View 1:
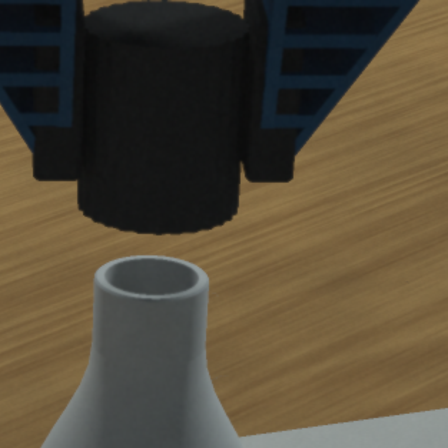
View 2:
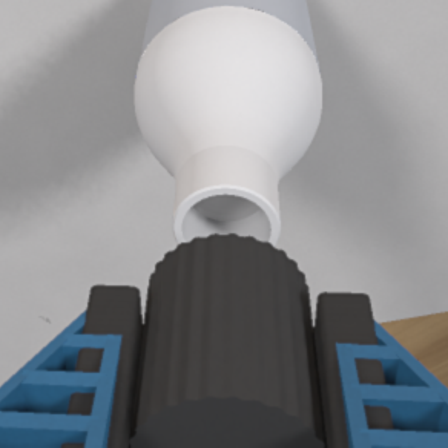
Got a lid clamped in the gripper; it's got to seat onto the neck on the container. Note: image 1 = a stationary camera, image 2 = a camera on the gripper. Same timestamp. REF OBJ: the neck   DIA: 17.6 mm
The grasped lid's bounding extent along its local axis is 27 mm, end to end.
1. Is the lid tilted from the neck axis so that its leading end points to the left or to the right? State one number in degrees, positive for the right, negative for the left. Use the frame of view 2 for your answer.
0
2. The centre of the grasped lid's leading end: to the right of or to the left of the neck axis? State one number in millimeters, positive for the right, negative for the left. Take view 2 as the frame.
0.3
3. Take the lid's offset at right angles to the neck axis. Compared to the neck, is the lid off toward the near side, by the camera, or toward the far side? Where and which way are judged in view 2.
Toward the far side, 2.0 mm.
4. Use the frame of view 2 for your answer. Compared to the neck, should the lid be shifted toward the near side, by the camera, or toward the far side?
Toward the near side, 2.0 mm.
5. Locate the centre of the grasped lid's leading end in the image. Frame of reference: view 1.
[157, 205]
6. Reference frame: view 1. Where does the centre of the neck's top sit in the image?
[151, 276]
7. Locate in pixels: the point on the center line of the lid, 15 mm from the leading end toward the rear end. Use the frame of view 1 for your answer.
[161, 107]
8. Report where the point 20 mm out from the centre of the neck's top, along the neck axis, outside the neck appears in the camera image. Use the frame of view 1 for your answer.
[157, 151]
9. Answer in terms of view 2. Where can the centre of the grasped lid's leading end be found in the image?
[227, 294]
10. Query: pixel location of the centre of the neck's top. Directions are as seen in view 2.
[226, 229]
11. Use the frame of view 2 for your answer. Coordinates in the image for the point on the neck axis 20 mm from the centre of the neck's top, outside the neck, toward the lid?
[225, 324]
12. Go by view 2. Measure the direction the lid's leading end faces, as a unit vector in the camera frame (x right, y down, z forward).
[0.09, -0.50, 0.86]
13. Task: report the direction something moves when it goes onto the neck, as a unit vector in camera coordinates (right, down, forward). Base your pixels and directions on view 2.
[0.09, -0.50, 0.86]
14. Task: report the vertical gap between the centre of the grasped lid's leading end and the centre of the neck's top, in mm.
12.4
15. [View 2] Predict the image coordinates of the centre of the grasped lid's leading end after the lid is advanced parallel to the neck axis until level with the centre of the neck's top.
[227, 239]
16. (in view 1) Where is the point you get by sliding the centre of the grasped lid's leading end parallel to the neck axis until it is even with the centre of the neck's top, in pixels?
[154, 281]
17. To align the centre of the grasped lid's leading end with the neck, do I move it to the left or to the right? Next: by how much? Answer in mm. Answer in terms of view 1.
0.4 mm left
